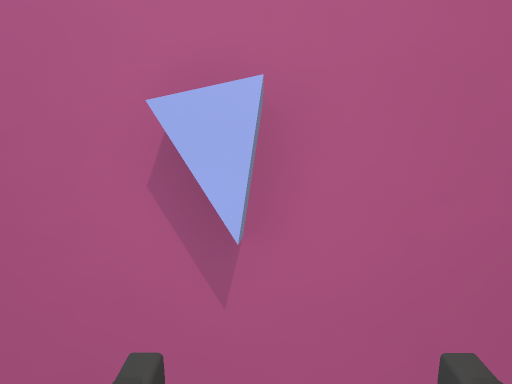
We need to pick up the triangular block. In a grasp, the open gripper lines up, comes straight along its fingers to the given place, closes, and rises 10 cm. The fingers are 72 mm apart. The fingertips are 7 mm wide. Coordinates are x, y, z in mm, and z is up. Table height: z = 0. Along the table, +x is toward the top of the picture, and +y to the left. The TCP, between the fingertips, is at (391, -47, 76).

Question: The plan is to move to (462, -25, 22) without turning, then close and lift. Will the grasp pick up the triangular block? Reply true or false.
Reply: true
